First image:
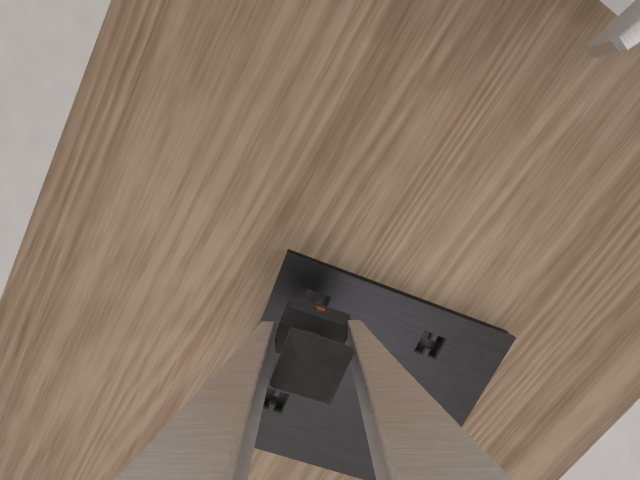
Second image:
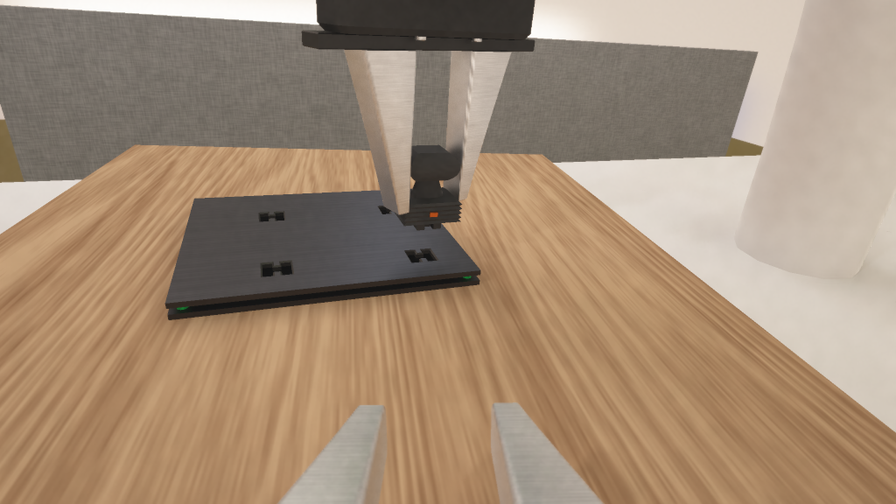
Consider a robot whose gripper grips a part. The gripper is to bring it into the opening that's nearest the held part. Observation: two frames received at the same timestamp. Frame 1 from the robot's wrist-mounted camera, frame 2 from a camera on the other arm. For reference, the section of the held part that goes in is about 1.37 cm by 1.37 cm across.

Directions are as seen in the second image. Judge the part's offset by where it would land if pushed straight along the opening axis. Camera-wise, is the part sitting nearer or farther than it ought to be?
farther
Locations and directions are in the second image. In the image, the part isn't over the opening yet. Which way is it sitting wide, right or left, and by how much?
Right, 1.1 mm
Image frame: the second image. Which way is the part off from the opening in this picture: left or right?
right
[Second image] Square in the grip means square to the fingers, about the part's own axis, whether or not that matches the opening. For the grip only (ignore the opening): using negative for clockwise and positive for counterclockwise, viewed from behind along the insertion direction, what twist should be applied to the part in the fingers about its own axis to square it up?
21°
